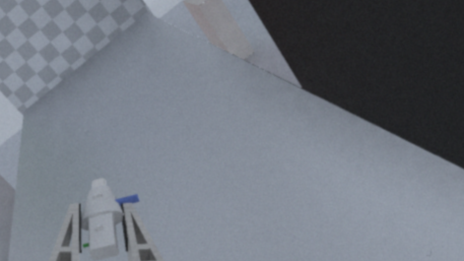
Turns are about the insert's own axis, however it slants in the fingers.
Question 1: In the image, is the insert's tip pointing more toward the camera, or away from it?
Away
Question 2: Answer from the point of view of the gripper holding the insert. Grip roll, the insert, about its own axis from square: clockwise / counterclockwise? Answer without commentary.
Counterclockwise
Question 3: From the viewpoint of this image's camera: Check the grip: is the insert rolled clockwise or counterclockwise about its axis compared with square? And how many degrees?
Counterclockwise, 15 deg
